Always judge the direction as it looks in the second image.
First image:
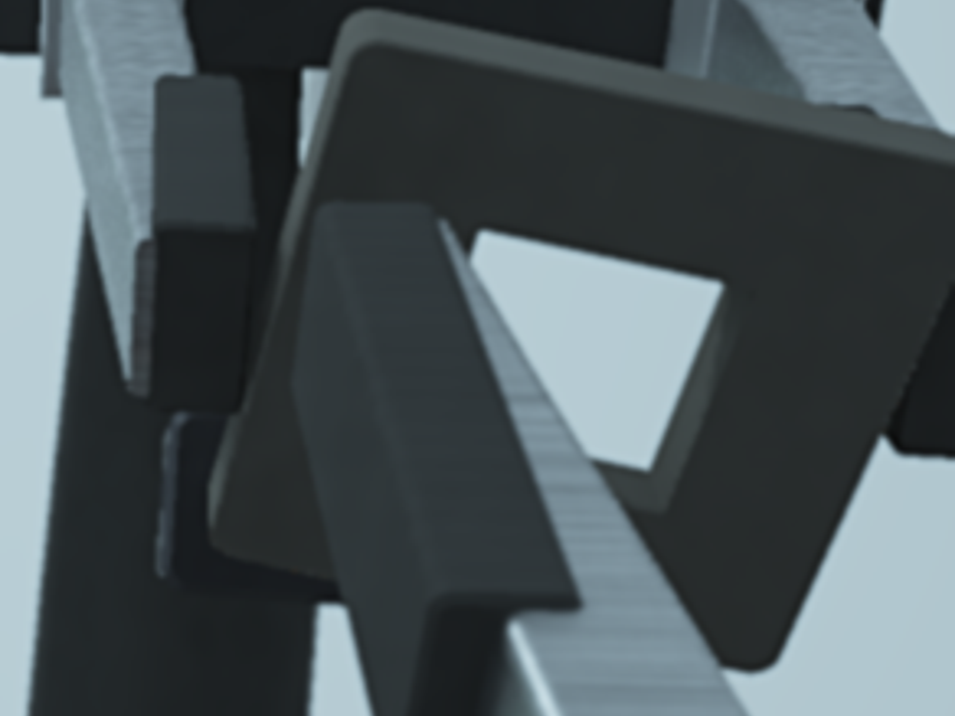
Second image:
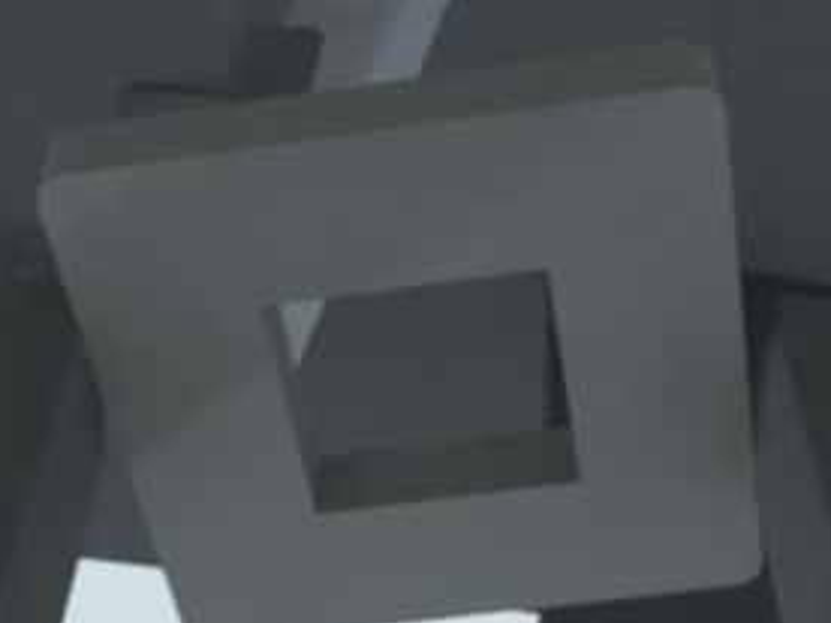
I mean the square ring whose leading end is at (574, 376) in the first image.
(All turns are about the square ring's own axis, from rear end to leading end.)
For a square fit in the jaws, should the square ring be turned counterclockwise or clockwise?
Clockwise
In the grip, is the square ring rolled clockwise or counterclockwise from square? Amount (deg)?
10° counterclockwise
